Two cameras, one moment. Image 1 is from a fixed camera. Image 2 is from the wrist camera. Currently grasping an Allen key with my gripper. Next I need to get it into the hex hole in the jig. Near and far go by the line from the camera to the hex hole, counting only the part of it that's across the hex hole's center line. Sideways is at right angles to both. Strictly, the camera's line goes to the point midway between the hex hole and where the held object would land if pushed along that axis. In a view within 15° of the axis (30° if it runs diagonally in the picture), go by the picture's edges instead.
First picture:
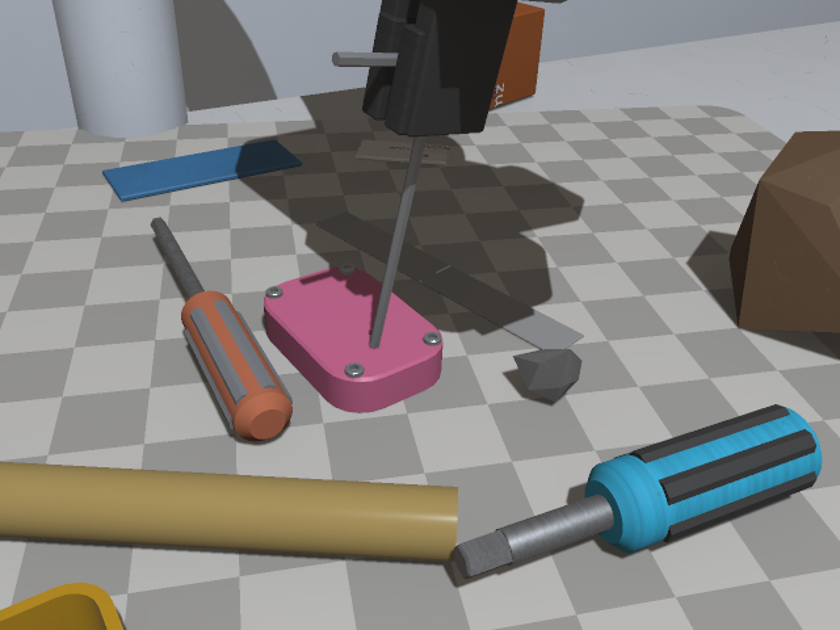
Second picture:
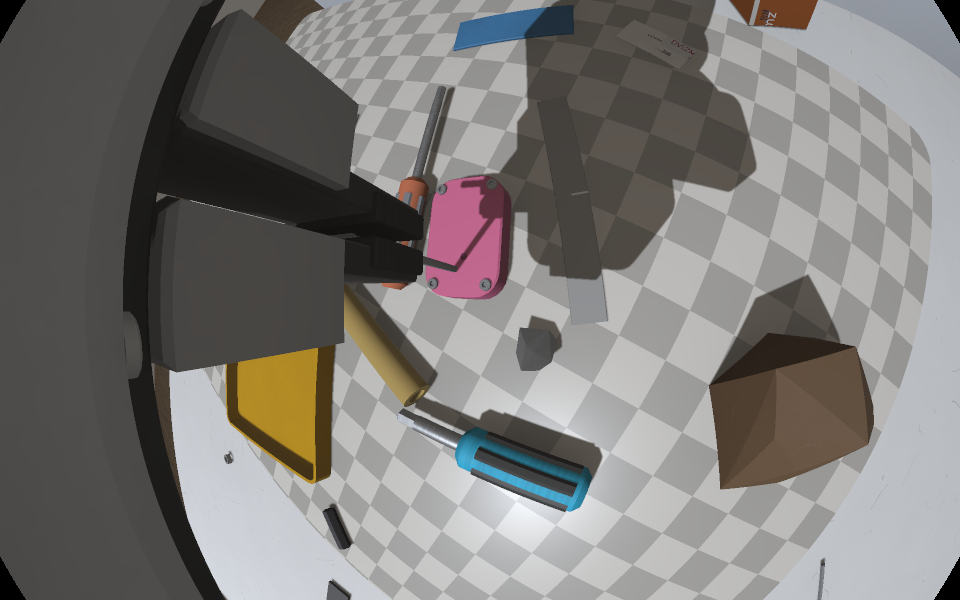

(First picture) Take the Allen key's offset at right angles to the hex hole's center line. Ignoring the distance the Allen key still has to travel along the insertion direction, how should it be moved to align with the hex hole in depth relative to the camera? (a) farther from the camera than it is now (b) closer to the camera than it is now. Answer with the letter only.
a

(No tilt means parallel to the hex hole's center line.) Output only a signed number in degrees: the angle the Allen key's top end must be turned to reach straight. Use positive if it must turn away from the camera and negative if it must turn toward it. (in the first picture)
-2

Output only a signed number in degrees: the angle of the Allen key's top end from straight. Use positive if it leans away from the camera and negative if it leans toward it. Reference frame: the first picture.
2

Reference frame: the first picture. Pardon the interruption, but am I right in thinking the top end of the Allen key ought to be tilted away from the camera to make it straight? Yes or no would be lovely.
No

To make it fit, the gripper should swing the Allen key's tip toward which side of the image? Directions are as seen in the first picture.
Right

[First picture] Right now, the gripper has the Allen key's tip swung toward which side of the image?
Left
